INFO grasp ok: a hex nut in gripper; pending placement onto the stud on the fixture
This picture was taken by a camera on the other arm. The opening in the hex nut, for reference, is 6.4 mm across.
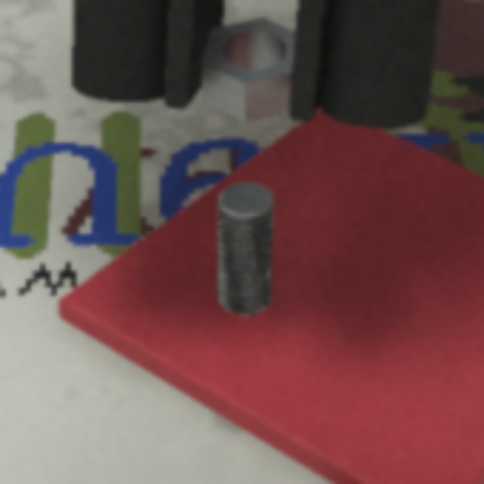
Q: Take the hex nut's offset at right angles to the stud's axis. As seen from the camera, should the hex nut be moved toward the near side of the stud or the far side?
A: near
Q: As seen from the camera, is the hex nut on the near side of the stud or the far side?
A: far
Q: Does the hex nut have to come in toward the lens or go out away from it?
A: in
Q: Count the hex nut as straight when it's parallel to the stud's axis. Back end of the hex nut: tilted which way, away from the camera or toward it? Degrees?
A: Toward the camera, 4°
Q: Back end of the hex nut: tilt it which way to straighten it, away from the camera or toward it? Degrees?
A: Away from the camera, 4°
